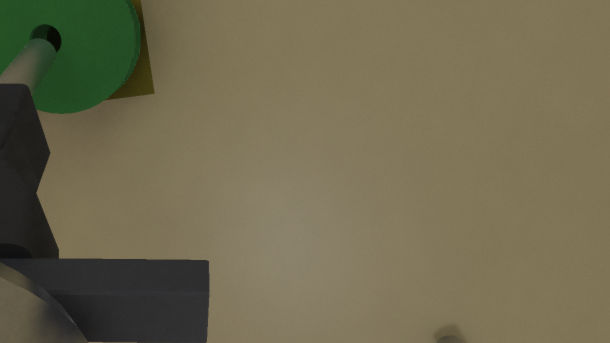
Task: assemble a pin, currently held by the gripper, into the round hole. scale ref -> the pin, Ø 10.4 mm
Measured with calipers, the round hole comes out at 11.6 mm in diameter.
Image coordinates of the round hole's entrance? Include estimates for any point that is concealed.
(45, 40)
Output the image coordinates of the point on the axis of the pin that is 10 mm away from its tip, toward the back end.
(31, 65)
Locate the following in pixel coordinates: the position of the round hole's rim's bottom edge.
(48, 56)
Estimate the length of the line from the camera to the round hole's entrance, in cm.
16.6 cm
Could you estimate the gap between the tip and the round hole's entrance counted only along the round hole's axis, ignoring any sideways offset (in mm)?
9
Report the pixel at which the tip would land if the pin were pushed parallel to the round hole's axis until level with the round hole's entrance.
(49, 50)
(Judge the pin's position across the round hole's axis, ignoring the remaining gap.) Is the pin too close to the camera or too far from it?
Too close
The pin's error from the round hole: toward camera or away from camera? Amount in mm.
Toward camera, 1 mm.
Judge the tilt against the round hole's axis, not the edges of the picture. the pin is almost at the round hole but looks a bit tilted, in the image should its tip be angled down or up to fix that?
its tip should be angled down.
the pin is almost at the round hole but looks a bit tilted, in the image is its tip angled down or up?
its tip is angled up.
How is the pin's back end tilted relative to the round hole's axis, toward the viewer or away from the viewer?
away
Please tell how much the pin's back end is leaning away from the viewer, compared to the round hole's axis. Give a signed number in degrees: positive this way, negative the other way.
3
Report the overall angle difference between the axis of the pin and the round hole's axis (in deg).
22
